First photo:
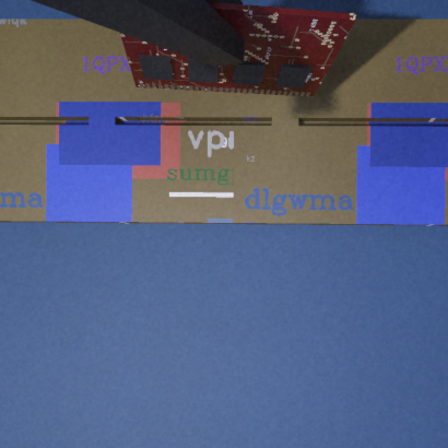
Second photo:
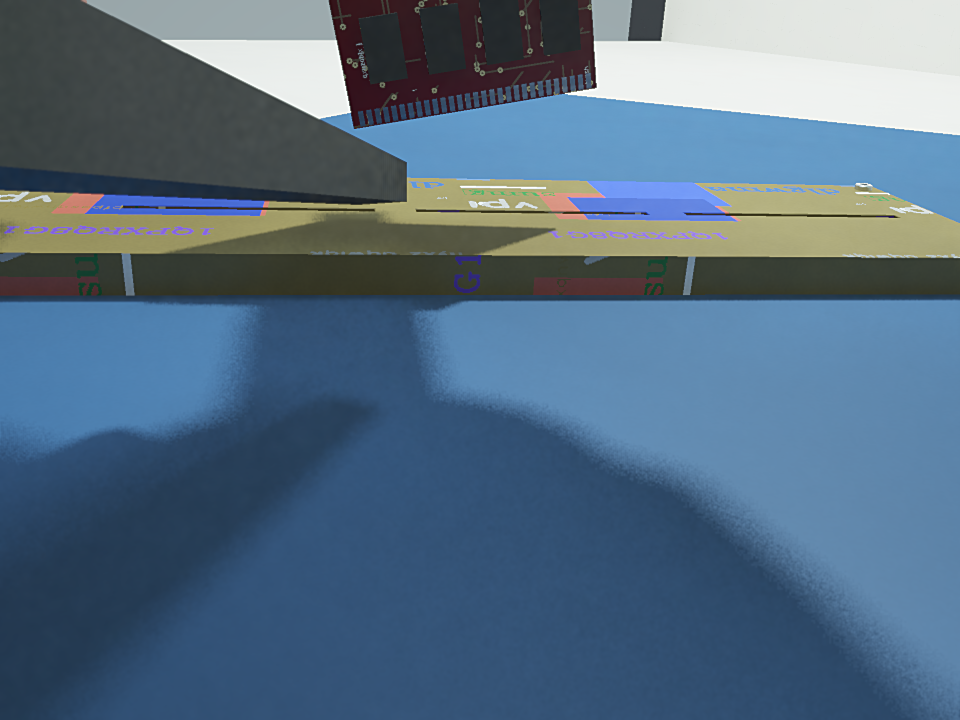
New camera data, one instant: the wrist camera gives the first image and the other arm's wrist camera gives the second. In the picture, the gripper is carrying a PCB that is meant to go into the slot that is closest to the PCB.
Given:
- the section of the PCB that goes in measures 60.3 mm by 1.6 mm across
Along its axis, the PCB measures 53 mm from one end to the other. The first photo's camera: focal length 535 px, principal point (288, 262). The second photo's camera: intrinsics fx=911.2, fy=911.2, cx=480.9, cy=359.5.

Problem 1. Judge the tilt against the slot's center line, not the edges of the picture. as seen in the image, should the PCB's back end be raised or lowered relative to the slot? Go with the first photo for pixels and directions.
it should be lowered.
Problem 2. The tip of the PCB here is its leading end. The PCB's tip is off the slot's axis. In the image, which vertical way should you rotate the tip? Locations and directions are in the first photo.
Up
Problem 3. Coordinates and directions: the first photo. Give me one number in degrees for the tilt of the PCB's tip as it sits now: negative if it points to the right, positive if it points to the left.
+11°
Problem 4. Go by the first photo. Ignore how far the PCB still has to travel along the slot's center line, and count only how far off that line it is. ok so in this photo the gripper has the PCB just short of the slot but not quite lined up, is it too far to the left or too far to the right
too far to the right
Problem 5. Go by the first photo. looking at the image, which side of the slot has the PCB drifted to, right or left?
right
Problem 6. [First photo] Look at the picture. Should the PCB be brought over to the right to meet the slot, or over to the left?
left
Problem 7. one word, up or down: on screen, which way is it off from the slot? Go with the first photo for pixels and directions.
up
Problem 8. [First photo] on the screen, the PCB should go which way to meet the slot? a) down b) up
a
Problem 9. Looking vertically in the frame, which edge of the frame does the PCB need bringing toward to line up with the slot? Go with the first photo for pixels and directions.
The bottom edge
